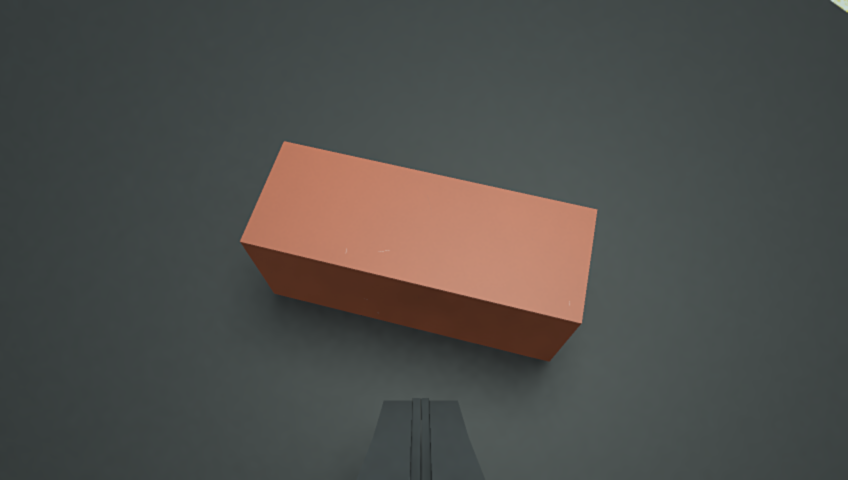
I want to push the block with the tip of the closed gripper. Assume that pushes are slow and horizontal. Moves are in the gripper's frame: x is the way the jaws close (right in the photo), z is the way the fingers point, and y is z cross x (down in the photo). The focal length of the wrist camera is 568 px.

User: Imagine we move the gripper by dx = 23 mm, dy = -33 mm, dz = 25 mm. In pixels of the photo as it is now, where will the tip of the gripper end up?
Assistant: (512, 253)

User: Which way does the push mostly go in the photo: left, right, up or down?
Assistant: up

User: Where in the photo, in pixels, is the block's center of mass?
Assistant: (421, 255)

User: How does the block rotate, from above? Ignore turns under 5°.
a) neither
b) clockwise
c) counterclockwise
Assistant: c

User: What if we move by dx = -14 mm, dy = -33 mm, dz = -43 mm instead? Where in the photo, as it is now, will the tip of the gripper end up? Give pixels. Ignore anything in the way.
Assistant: (318, 359)

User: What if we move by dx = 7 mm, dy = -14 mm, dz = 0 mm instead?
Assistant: (454, 359)

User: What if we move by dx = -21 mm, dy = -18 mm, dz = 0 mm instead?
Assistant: (322, 342)
